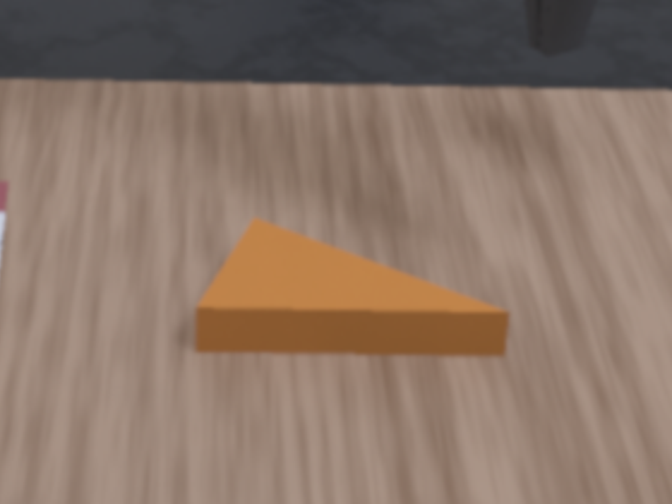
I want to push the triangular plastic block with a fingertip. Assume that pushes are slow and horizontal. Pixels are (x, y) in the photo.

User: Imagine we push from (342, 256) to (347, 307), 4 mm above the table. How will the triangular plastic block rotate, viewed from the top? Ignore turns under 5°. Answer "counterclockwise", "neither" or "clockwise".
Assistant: clockwise
